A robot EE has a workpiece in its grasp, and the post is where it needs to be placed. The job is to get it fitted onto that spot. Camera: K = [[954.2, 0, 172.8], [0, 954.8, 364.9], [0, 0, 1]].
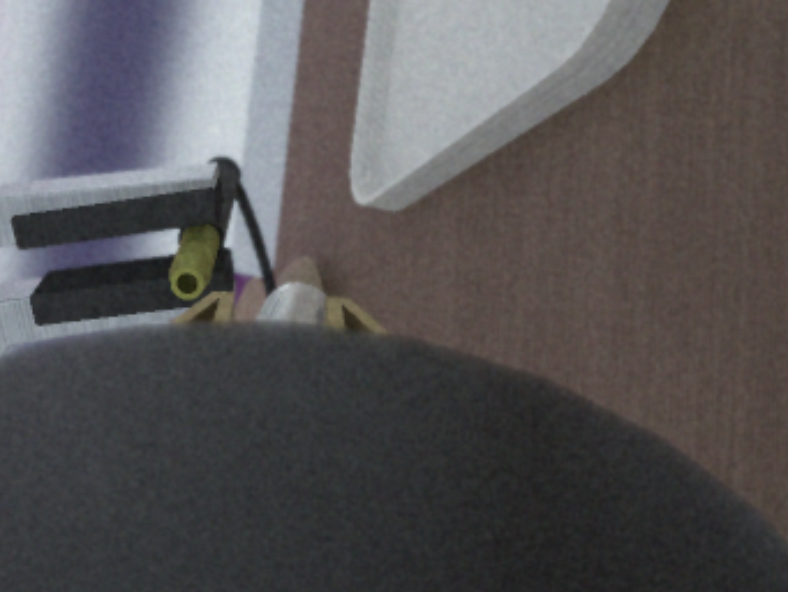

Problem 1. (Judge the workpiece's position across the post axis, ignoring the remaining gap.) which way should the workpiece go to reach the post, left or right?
left

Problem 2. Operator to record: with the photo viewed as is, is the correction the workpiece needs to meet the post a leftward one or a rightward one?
Leftward
